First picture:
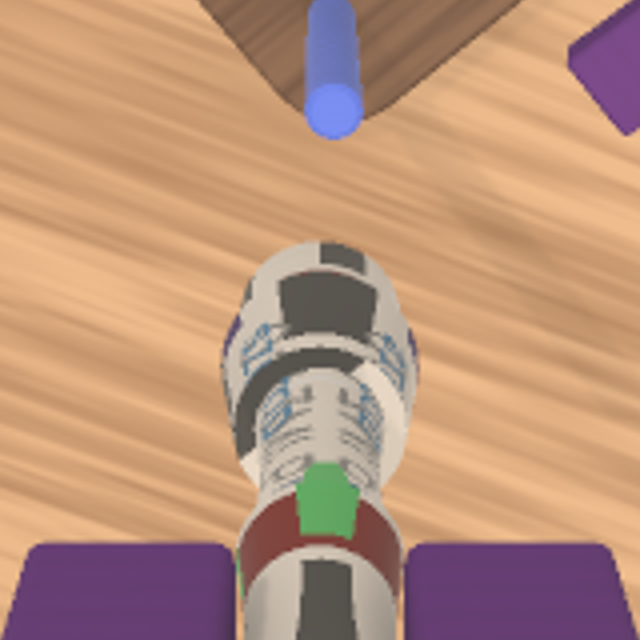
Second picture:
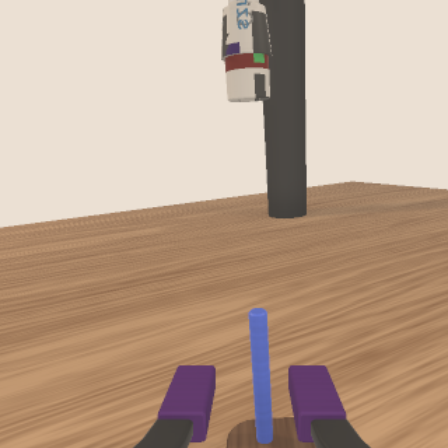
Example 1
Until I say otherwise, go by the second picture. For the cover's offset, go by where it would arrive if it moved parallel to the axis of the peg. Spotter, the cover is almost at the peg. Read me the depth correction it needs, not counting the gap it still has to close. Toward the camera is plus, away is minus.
+1.0 mm
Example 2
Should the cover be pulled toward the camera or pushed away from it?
pulled
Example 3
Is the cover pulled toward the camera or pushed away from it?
pushed
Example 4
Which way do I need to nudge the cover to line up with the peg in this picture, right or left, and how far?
Left, 0.9 mm
